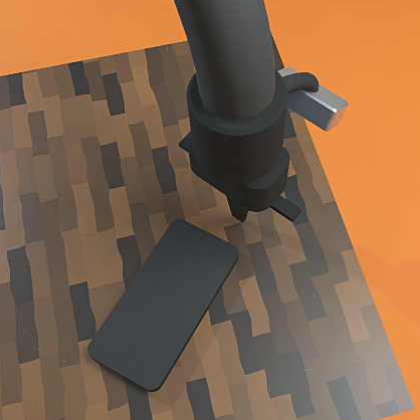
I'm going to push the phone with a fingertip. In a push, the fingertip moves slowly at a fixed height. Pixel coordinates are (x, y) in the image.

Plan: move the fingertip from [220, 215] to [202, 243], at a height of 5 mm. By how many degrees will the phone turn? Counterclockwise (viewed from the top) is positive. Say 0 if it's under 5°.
0
